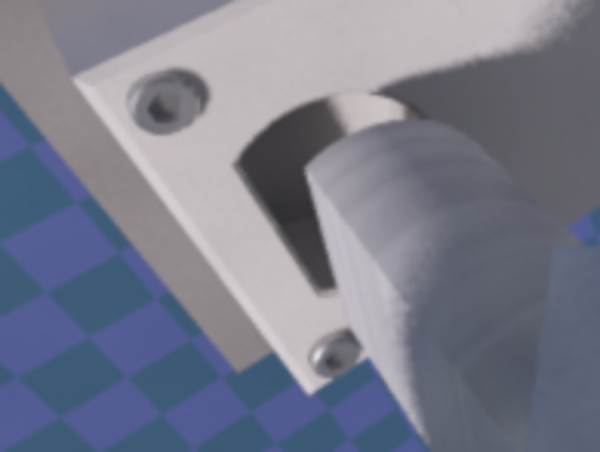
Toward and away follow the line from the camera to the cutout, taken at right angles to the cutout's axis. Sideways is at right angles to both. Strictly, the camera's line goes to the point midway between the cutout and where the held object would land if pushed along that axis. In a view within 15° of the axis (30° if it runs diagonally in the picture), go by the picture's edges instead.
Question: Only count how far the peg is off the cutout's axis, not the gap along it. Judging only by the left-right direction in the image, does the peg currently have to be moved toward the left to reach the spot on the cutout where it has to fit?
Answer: Yes
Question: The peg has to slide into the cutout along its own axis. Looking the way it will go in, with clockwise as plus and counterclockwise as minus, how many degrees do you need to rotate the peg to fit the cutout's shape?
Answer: -12°
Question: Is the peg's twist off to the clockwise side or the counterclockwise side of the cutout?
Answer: clockwise
